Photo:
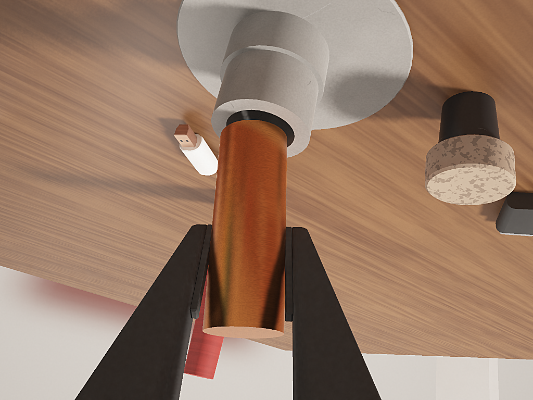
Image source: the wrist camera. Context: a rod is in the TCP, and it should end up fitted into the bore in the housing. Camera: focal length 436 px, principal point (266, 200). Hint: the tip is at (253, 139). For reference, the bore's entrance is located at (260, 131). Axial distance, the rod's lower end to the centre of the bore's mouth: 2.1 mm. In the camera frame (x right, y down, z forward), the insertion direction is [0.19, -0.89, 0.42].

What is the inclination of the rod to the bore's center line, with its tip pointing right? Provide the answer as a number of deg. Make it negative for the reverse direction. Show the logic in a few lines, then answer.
Tip at (253, 139)
50 mm back along its center line: (246, 268)
If it were straight, that would be at (222, 265)
The difference has a component of 23.9 px right
At about 3.04 px/mm, that's 23.9 / 3.04 = 7.9 mm
Its rear end leans asin(7.9 / 50) = 9° that way, so its tip points left
=> -9

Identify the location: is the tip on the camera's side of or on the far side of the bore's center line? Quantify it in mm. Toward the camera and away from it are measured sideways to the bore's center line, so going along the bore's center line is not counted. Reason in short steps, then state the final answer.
Tip at (253, 139), bore at (260, 131)
Gap along the axis ≈ 2.1 mm
Pushed straight in, it lands at (254, 134)
Its miss has a component of 4.0 px away from the camera
Scale that way ≈ 1.47 px/mm
Offset = 4.0 / 1.47 = 2.7 mm
=> 2.7 mm to the far side

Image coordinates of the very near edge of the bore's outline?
(265, 111)

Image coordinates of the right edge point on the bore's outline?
(293, 140)
